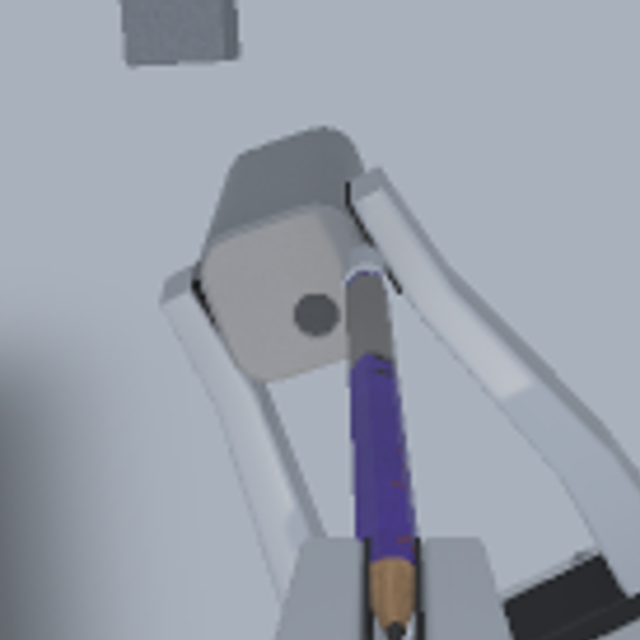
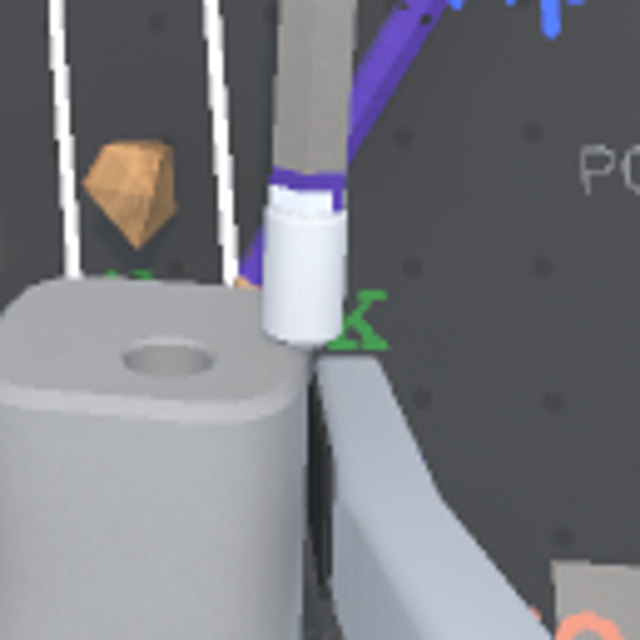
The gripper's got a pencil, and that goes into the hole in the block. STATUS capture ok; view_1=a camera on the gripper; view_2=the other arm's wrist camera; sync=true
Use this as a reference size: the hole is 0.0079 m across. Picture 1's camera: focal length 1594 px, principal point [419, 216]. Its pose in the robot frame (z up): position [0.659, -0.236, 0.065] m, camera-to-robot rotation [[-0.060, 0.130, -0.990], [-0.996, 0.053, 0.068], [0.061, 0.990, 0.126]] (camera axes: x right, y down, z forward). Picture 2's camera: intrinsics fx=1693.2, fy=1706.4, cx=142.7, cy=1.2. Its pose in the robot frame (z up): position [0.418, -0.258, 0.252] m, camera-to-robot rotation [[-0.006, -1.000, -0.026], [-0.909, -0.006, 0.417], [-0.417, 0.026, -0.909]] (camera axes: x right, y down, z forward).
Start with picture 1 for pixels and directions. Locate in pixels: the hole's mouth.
[316, 315]
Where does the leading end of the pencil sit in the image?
[364, 263]
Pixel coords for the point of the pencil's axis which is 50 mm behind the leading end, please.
[372, 365]
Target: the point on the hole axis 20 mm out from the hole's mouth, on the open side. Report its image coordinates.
[313, 355]
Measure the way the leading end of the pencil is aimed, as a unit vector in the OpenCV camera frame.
[-0.06, -0.27, 0.96]
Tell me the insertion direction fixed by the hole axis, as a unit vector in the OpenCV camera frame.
[-0.04, -0.27, 0.96]
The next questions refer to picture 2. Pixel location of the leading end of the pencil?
[300, 337]
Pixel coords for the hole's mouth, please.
[168, 356]
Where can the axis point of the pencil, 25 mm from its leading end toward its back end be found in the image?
[315, 67]
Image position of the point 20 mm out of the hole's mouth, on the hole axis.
[171, 136]
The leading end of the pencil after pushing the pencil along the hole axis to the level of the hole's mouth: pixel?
[300, 339]
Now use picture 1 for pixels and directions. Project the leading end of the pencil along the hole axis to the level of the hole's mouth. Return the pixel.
[364, 263]
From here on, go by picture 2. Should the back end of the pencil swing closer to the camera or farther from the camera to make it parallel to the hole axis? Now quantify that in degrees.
Farther, 1°
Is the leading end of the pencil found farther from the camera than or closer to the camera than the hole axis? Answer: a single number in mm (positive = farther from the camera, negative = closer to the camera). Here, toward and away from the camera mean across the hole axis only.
5.1
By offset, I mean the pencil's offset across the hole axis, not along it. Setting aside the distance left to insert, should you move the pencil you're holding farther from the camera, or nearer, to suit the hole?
Nearer
